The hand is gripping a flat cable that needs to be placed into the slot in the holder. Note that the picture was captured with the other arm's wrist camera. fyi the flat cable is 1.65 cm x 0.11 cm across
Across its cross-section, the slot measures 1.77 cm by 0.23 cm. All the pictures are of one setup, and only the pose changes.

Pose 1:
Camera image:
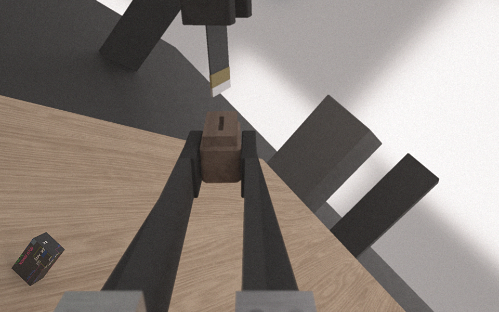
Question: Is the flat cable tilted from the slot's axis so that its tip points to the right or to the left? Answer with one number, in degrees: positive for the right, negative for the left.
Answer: 2
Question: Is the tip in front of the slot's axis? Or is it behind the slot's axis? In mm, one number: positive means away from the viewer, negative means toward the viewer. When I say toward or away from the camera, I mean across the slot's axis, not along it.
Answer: 4.6
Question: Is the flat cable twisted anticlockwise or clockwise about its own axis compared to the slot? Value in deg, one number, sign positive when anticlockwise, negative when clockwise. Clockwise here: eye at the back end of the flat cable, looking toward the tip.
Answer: -28
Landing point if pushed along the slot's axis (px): x=222, y=119

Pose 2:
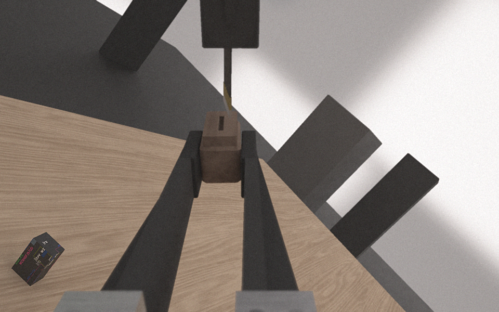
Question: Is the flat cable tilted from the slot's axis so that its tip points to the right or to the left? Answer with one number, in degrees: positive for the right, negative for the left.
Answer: -2
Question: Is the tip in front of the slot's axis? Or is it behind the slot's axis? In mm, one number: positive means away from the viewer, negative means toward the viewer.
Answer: -3.5
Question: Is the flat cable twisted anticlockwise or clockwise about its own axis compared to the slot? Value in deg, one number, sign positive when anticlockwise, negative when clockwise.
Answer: 10
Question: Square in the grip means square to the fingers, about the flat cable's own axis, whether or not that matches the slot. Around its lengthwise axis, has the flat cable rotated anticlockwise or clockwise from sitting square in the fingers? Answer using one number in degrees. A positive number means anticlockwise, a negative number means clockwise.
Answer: 11
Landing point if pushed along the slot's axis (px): x=227, y=125
